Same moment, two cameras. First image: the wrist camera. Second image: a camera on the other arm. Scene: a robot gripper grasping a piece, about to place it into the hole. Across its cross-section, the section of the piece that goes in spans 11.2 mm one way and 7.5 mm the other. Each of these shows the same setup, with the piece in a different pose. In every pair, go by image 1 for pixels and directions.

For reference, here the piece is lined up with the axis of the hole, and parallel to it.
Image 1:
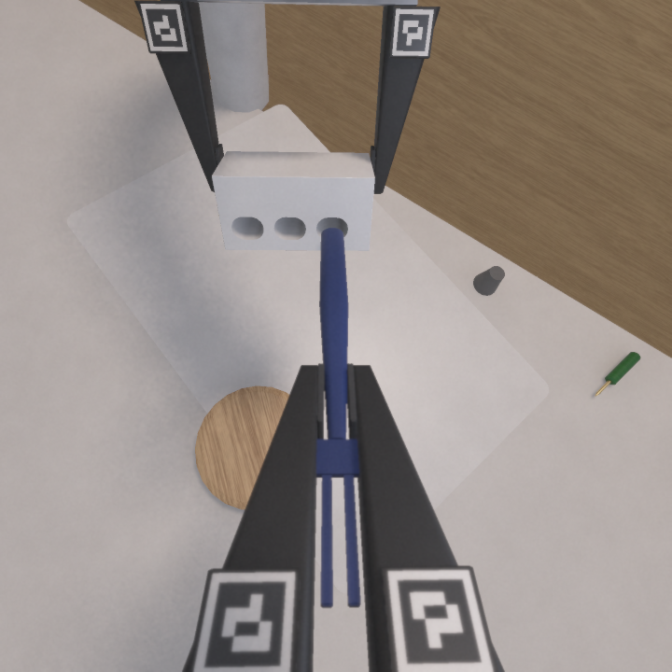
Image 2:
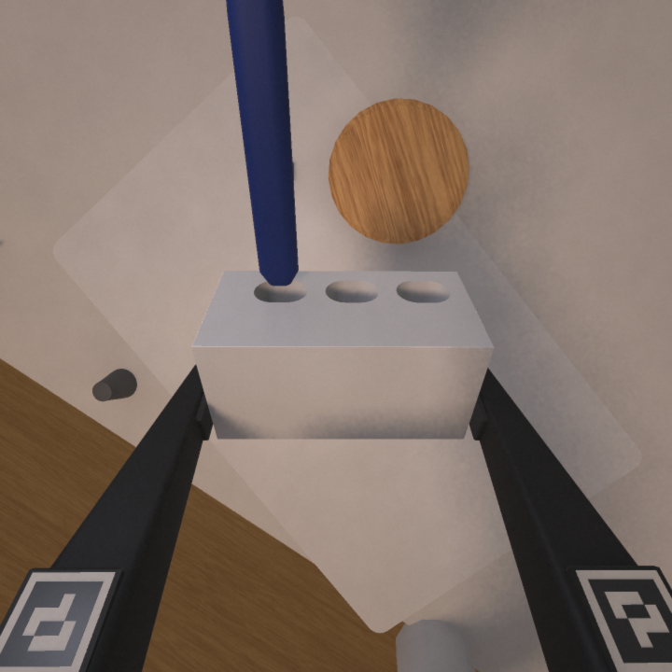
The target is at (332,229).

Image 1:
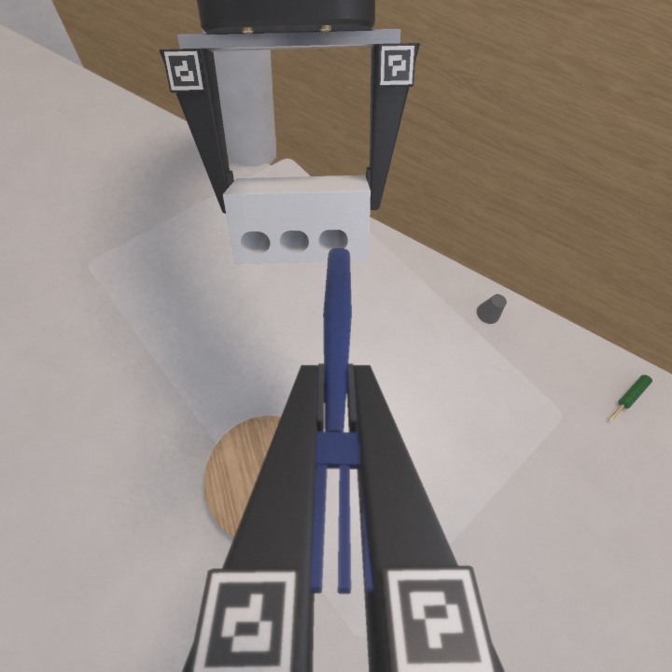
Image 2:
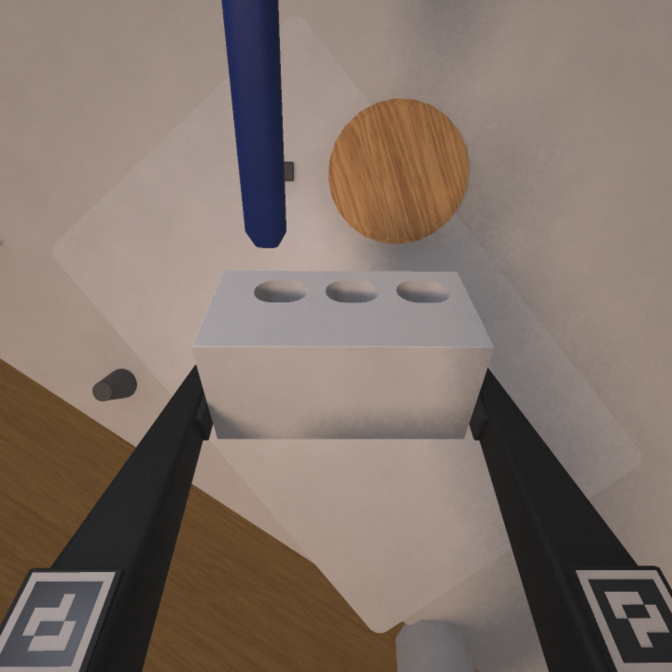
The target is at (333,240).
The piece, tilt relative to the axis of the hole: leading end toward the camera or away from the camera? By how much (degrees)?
toward, 1°

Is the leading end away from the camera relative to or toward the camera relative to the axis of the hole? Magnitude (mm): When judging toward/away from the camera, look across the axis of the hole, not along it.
away, 1.1 mm

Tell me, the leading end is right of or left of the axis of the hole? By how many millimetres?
right, 2.8 mm

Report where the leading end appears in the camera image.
(339,252)

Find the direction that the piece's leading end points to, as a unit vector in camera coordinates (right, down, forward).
[0.02, -0.57, 0.82]

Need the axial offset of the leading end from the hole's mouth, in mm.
14.3 mm

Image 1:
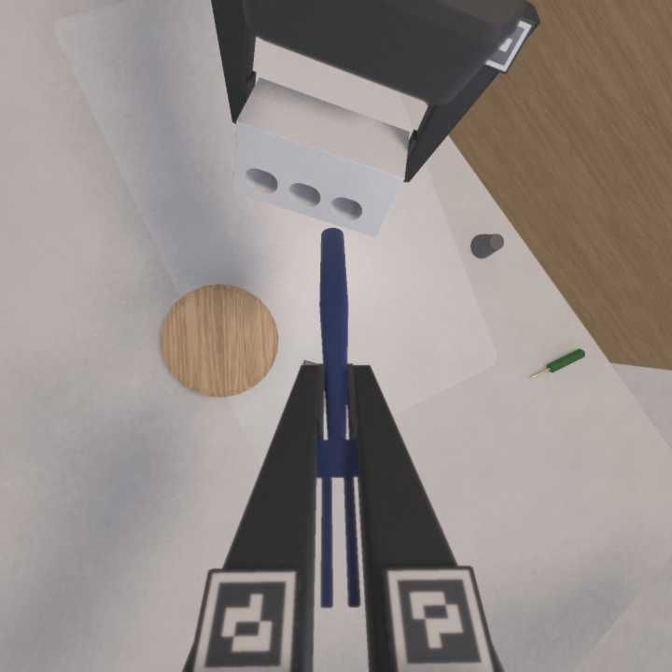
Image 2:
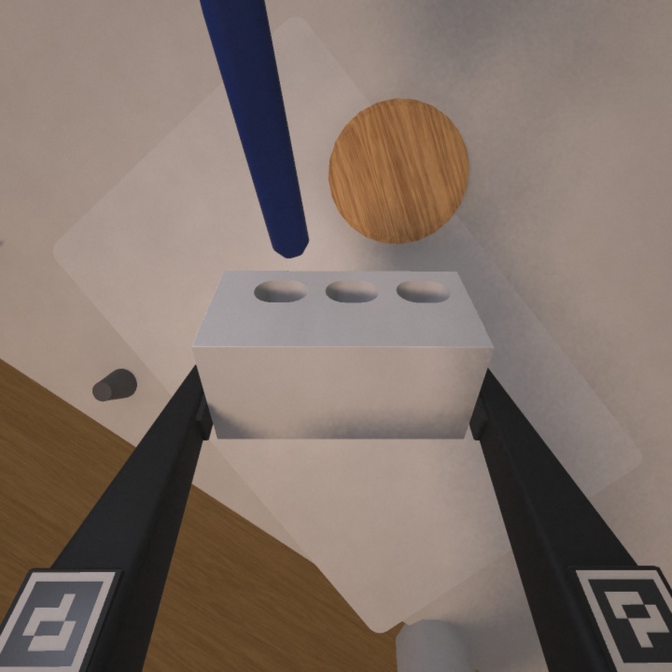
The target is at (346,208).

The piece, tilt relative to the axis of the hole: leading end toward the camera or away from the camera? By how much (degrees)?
away, 18°

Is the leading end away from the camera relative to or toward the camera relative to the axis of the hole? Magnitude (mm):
away, 9.6 mm

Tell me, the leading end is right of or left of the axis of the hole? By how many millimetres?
left, 4.2 mm

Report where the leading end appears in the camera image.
(332,232)

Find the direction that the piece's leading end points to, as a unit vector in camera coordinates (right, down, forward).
[-0.02, -0.66, 0.75]

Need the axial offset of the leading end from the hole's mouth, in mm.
7.6 mm

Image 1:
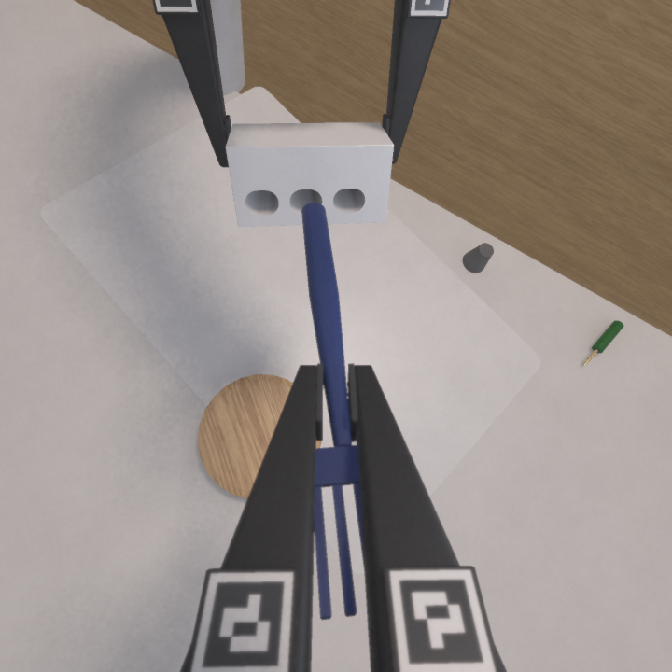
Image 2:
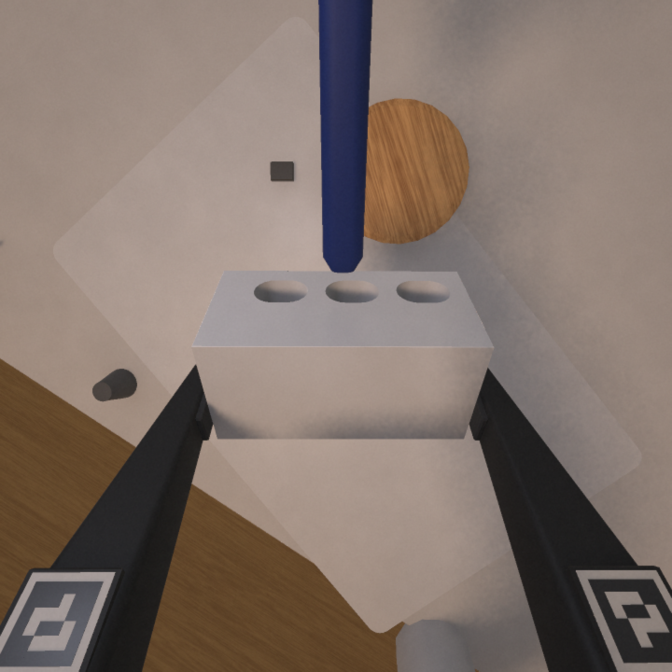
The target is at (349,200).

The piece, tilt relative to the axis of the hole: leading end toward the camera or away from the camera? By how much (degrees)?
toward, 7°

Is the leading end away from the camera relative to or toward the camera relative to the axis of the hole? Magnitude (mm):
toward, 4.8 mm

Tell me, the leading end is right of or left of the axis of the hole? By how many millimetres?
left, 17.5 mm

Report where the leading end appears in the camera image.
(313,206)

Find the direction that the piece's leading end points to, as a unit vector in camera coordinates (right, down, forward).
[-0.10, -0.75, 0.65]

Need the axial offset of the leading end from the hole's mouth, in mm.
7.7 mm
